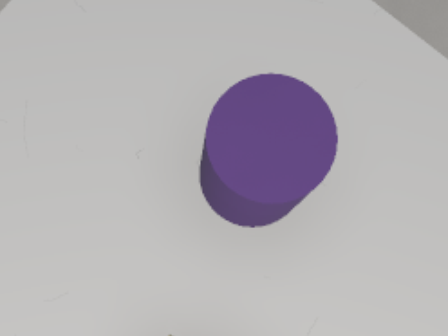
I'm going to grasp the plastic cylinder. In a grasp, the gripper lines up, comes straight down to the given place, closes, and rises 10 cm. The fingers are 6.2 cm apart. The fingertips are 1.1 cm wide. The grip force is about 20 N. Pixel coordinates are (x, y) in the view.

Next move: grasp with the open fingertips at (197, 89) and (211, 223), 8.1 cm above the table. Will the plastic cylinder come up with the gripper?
No
